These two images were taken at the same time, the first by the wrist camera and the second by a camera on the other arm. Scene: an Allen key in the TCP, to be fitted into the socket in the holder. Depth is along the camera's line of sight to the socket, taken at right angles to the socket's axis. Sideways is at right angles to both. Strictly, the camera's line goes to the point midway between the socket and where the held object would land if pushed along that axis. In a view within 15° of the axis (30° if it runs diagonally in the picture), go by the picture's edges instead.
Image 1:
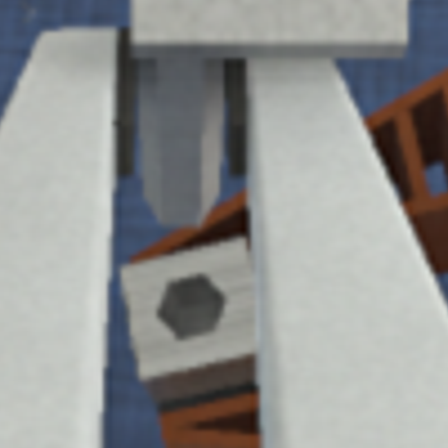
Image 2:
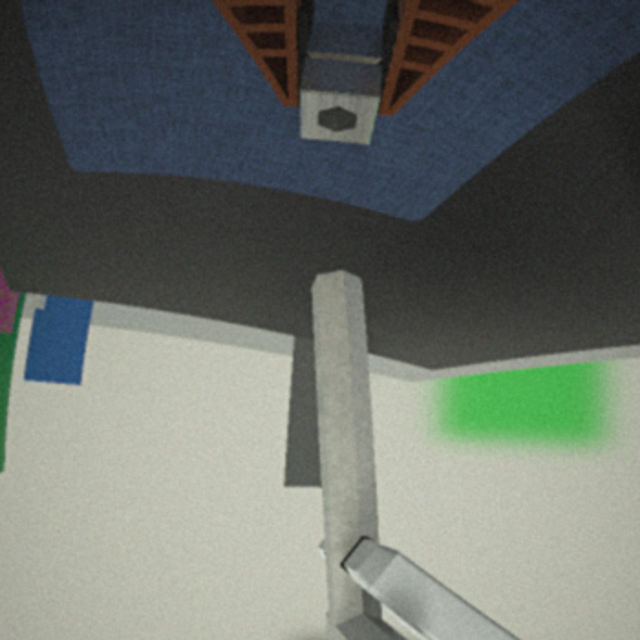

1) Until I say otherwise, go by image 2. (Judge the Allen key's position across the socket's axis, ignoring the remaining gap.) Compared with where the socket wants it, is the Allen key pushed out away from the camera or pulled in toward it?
Pulled in
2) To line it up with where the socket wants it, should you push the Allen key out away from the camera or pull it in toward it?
Push out
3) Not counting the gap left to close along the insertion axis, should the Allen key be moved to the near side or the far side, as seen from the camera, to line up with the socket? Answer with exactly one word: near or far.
far
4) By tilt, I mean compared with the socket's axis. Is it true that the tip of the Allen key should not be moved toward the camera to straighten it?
No
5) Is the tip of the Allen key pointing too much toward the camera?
No
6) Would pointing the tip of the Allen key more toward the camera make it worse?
No
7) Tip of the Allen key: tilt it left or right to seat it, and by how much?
Right by 7°
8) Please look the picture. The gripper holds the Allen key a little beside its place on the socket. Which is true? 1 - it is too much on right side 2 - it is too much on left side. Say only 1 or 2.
1
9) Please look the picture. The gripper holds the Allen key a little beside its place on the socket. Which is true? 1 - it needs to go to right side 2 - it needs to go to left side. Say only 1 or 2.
2
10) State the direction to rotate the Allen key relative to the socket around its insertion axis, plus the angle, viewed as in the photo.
counterclockwise, 11°
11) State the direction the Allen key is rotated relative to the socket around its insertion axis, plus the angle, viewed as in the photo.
clockwise, 11°
